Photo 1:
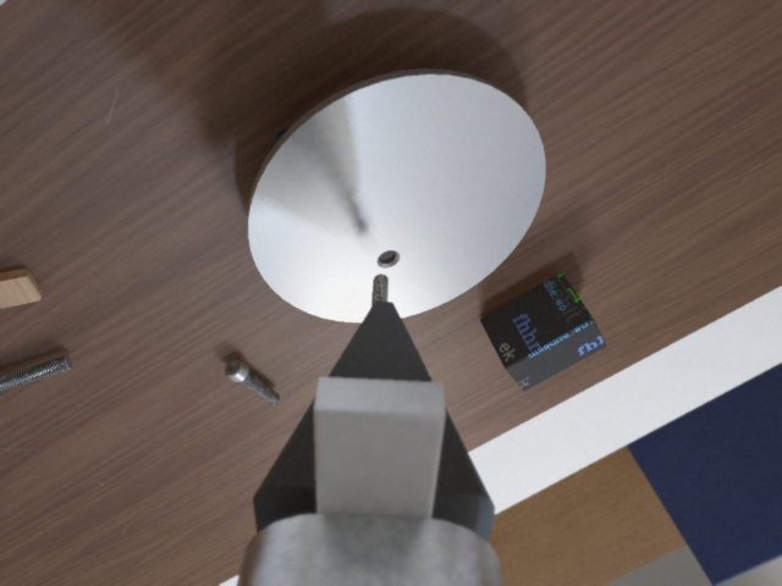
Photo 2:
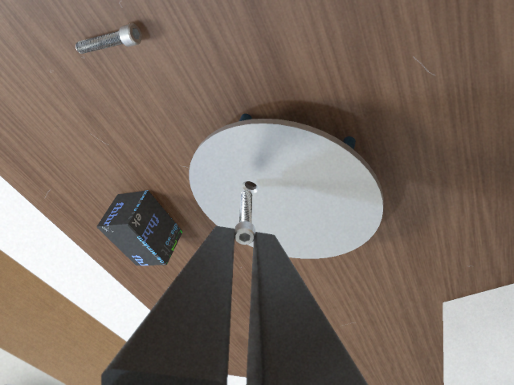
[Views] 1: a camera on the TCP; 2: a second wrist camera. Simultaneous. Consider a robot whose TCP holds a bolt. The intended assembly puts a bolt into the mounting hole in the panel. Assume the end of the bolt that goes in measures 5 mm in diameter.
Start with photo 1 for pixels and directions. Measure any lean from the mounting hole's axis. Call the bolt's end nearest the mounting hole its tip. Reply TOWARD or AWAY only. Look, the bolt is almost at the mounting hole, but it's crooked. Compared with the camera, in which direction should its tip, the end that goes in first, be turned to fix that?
TOWARD
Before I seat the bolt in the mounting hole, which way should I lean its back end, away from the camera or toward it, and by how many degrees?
Away from the camera, by 18 degrees.
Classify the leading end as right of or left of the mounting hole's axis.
left
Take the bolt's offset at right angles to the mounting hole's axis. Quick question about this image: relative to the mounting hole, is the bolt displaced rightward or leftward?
It's displaced leftward.
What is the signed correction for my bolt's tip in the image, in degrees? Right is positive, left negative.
-13°
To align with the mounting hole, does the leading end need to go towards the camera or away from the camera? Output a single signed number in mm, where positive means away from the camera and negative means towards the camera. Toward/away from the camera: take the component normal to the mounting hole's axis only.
2
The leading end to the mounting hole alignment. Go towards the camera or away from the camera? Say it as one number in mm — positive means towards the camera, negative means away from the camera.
-2
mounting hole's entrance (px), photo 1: (388, 259)
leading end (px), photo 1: (381, 280)
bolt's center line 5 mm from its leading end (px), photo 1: (380, 289)
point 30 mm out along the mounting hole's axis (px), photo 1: (419, 333)
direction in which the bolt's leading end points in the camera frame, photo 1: [0.01, -0.56, 0.83]
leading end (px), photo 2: (246, 194)
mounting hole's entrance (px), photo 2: (250, 187)
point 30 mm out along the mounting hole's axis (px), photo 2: (229, 240)
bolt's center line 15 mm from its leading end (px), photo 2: (245, 214)
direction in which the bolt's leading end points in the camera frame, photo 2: [0.01, -0.56, 0.83]
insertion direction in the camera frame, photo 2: [0.27, -0.74, 0.62]
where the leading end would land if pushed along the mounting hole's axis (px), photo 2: (252, 180)
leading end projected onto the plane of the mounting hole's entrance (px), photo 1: (373, 260)
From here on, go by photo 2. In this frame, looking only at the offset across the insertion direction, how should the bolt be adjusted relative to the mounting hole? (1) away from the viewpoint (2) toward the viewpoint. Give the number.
1
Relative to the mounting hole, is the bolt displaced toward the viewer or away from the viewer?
Toward the viewer
